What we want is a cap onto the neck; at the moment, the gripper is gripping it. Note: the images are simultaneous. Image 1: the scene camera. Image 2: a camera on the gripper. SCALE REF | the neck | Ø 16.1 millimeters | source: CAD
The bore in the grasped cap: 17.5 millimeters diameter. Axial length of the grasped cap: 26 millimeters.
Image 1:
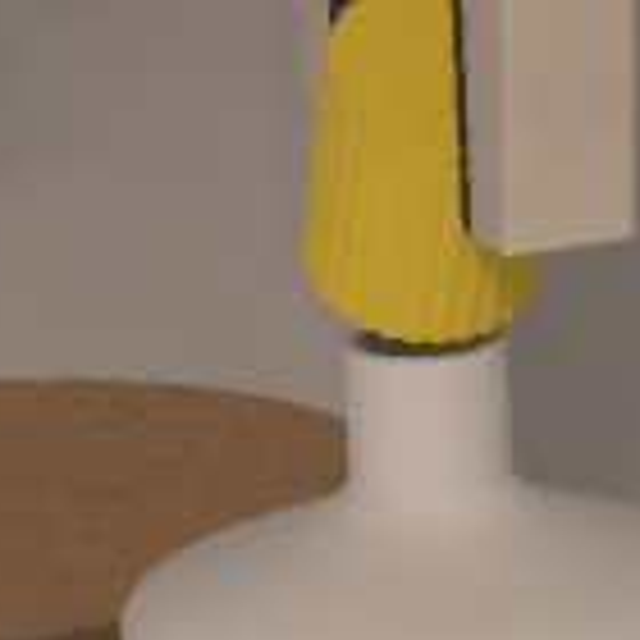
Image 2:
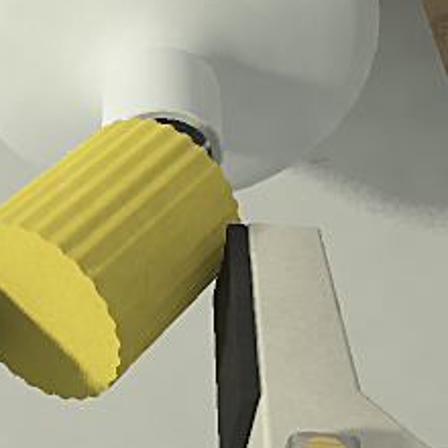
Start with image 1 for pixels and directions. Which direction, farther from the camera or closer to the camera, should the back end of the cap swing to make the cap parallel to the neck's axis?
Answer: farther
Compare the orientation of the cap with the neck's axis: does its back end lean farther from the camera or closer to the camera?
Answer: closer
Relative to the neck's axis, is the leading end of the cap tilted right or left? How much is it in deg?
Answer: left, 8 degrees
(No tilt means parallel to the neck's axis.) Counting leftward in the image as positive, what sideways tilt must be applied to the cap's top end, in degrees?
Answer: 8°
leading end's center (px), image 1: [420, 254]
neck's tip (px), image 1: [423, 338]
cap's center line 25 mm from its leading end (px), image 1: [449, 67]
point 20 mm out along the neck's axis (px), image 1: [413, 135]
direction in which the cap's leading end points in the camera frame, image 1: [-0.10, 0.57, 0.82]
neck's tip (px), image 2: [161, 158]
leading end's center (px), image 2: [159, 201]
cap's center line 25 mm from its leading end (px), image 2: [37, 309]
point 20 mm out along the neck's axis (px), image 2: [161, 267]
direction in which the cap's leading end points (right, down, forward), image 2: [0.57, -0.50, 0.65]
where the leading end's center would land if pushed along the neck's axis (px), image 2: [159, 158]
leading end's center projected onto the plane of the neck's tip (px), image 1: [425, 339]
